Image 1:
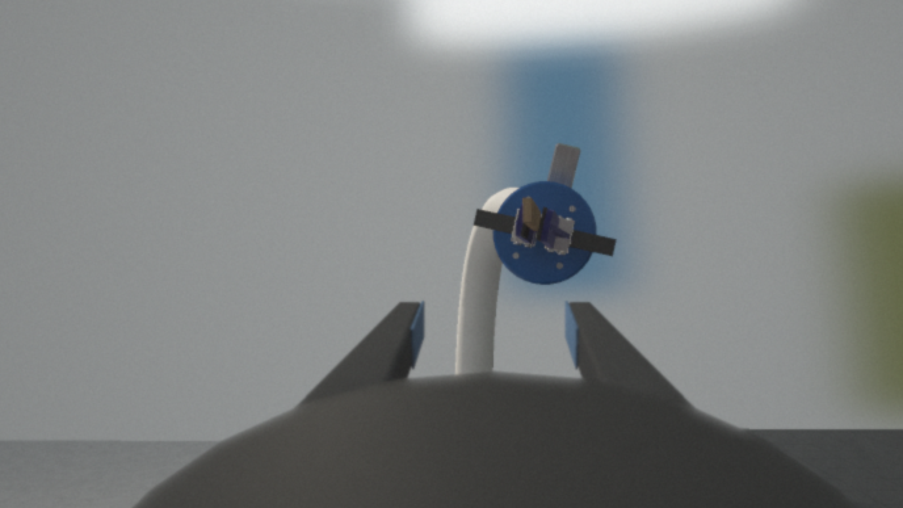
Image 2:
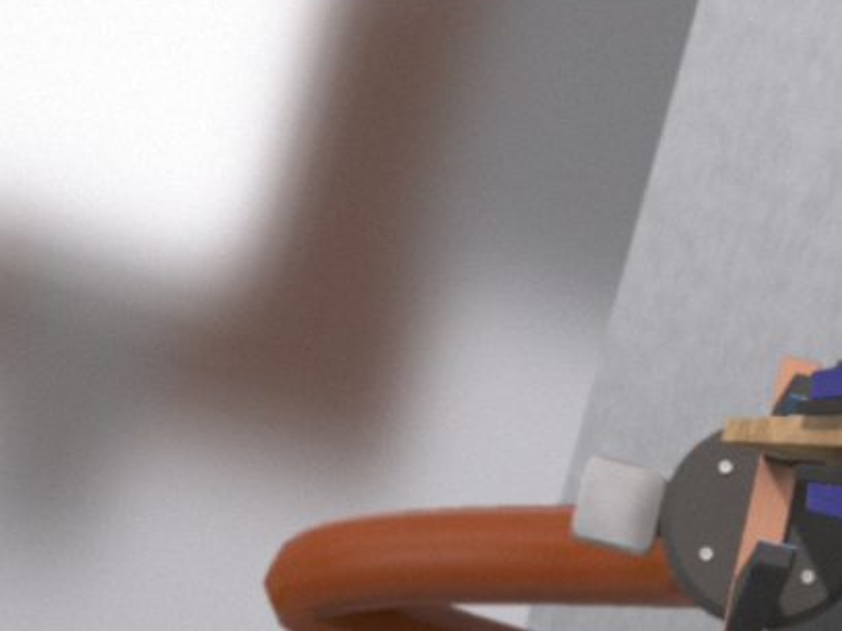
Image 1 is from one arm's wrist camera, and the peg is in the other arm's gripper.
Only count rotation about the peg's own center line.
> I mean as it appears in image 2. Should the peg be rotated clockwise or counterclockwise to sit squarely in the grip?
Counterclockwise

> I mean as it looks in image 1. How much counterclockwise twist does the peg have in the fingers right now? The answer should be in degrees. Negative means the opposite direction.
14

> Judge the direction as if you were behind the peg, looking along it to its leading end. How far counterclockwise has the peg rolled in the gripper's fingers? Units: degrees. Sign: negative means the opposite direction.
-14

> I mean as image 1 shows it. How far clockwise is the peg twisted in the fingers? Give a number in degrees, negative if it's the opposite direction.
-14
